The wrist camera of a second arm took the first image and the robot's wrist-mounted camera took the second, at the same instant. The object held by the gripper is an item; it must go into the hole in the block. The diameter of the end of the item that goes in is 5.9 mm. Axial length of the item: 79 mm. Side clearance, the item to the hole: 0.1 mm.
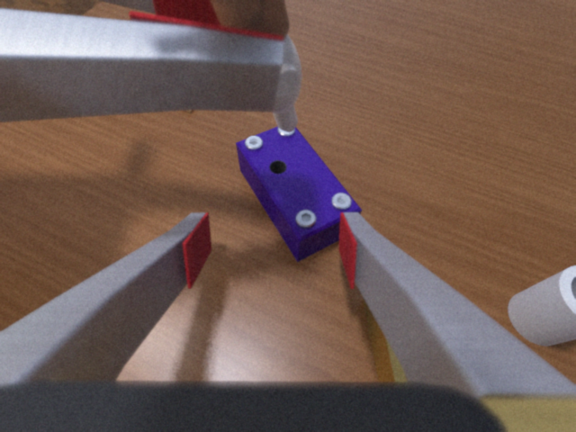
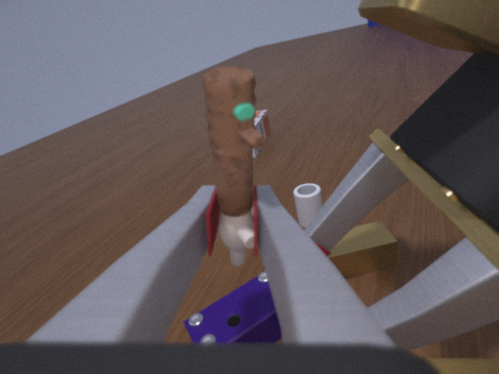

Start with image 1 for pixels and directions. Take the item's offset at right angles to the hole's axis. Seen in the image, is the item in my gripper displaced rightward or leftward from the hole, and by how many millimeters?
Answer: Rightward, 3.7 mm
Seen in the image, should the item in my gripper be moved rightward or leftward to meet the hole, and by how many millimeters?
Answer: Leftward, 3.7 mm
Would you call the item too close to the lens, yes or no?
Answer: Yes
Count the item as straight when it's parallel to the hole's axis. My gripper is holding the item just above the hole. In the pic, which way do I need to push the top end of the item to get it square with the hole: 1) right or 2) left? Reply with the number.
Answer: 1
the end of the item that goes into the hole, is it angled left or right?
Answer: right
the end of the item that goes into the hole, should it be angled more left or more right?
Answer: left
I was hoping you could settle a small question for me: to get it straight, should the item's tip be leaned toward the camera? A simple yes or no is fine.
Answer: Yes
